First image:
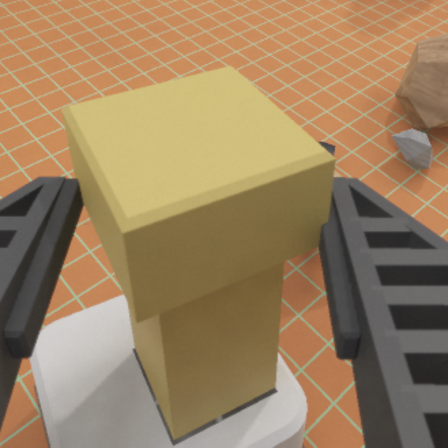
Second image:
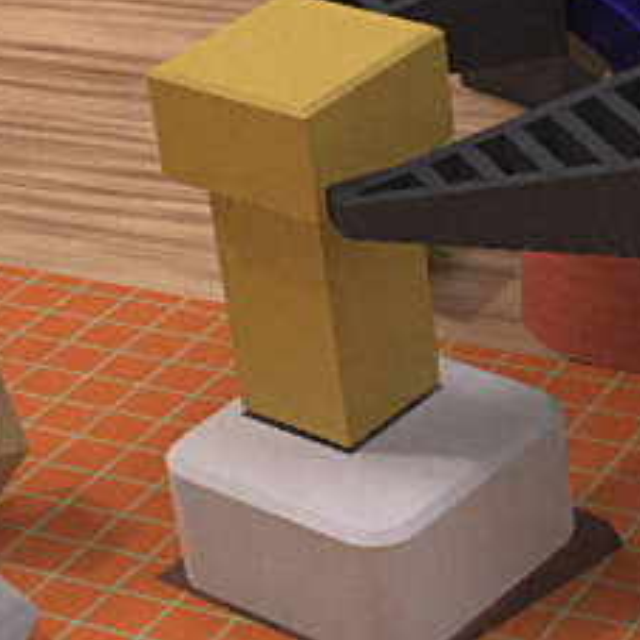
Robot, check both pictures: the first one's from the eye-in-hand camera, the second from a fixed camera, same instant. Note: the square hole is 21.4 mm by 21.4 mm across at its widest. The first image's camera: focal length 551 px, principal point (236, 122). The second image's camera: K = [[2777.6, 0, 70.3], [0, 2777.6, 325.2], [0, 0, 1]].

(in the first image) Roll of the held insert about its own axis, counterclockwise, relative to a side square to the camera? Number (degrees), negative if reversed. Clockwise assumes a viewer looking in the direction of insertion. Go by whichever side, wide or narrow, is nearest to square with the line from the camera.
22.1
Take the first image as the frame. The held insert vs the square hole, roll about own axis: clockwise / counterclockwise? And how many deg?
0.0 deg
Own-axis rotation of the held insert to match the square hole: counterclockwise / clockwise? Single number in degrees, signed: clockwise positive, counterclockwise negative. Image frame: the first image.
0.0
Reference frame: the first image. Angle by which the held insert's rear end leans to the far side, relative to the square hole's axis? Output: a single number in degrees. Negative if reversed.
-0.1
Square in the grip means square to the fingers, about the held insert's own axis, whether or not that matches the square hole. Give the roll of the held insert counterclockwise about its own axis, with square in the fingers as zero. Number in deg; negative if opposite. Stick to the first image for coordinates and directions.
28.1
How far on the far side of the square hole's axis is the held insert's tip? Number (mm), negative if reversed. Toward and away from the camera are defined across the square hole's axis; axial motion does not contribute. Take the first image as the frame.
0
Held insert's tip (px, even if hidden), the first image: (202, 367)
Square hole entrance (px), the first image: (202, 369)
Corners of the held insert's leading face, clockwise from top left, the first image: (137, 348), (224, 310), (272, 387), (175, 437)
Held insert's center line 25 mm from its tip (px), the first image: (197, 280)
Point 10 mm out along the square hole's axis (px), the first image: (201, 337)
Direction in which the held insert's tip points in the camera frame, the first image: [0.00, 0.83, 0.55]
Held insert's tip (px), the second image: (341, 396)
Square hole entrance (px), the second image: (342, 400)
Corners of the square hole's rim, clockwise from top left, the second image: (239, 414), (334, 348), (445, 385), (350, 455)
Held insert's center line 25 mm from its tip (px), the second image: (321, 248)
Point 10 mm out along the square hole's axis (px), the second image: (333, 341)
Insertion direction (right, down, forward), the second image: [0.17, 0.86, 0.49]
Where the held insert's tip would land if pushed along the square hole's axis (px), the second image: (341, 399)
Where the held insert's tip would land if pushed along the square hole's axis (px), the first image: (202, 369)
